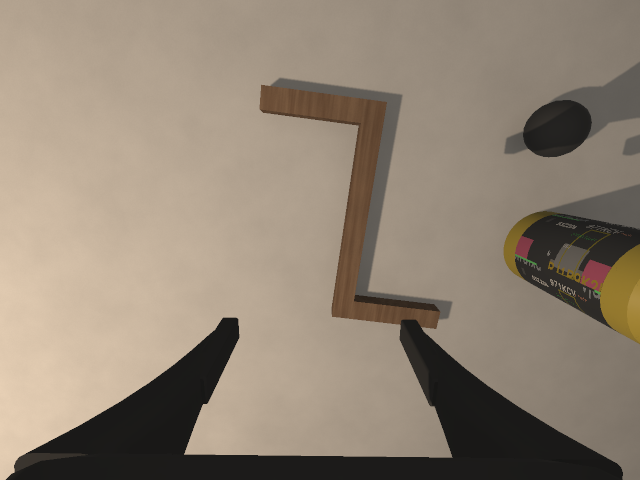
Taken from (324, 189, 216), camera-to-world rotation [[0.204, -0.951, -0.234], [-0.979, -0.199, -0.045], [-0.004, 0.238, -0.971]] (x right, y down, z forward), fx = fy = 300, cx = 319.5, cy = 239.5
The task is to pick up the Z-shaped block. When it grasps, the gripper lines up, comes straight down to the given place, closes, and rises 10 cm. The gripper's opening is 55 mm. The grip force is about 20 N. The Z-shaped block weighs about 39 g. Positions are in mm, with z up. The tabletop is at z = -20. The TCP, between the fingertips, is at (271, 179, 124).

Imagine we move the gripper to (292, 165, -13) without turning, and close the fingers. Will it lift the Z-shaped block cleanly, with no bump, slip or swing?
Yes

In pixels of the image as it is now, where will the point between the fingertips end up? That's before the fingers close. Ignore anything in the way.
(343, 215)

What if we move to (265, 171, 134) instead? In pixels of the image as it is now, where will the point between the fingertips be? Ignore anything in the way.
(339, 365)

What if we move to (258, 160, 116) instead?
(360, 358)

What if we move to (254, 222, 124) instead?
(189, 349)

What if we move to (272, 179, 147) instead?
(319, 372)
